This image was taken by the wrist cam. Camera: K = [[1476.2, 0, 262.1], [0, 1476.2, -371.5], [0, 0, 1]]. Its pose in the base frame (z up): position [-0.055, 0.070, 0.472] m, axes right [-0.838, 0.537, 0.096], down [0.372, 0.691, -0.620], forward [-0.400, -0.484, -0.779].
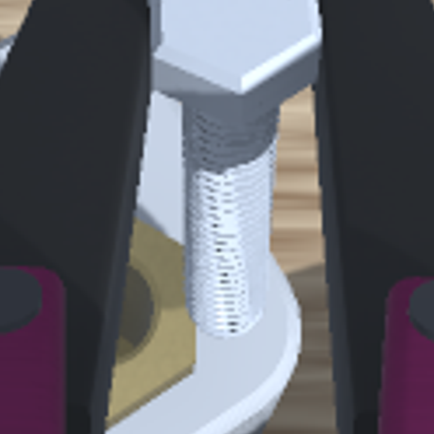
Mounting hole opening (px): (105, 307)
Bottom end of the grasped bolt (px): (225, 298)
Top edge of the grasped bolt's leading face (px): (225, 259)
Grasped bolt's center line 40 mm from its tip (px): (232, 72)
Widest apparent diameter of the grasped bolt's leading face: 80 px
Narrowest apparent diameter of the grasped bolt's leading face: 79 px
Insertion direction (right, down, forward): [-0.10, 0.62, 0.78]
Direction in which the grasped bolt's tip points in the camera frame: [-0.03, 0.74, 0.67]
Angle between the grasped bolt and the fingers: 60.0°
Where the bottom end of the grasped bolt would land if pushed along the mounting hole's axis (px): (220, 315)
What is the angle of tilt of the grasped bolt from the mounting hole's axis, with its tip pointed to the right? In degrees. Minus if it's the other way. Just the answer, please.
3.7
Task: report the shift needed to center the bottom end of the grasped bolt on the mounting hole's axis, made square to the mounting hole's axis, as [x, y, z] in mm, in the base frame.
[9.4, -6.6, 0.0]
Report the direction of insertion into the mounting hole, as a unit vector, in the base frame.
[0.00, 0.00, -1.00]
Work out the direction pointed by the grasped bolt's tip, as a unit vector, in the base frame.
[0.04, 0.17, -0.98]
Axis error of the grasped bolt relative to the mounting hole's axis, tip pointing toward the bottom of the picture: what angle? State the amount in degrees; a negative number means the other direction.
9.6
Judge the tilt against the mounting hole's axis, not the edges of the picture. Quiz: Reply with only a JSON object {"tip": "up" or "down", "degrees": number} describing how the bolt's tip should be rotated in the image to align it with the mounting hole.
{"tip": "up", "degrees": 9.6}
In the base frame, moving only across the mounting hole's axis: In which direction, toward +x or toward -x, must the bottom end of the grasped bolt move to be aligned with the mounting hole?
+x
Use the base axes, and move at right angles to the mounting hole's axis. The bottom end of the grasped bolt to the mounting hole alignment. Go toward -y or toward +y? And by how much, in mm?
-y, 6.6 mm
